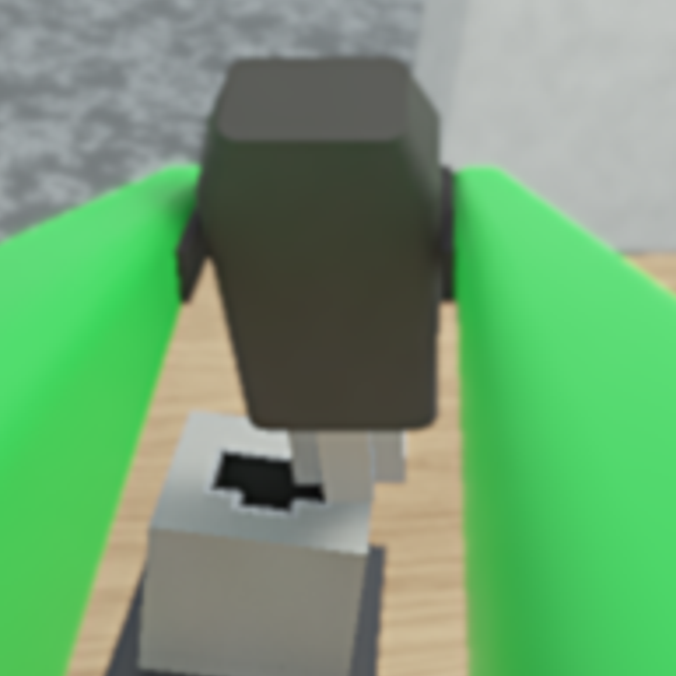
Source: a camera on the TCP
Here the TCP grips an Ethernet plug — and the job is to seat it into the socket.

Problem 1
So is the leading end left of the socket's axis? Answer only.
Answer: No

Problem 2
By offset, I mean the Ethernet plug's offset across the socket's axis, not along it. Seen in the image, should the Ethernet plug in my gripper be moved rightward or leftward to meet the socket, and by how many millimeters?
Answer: Leftward, 8 mm

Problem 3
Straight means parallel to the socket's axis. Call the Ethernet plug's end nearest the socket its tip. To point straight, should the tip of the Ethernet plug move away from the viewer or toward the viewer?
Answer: toward

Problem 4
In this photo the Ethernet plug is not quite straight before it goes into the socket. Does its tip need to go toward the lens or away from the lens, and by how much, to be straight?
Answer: Toward the lens, 27°

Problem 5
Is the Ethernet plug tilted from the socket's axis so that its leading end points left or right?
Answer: Right

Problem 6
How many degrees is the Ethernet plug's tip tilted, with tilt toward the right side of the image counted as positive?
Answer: 8°

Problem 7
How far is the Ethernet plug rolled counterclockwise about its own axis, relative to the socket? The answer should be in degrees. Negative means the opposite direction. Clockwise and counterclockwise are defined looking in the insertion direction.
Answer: 3

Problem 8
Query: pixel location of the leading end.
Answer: (352, 455)

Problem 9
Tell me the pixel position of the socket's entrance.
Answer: (272, 476)

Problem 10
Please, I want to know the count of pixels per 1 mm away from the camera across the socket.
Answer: 5.6

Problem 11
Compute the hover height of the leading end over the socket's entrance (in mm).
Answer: 4 mm

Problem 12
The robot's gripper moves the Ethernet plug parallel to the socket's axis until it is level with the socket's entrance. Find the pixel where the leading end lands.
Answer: (348, 487)
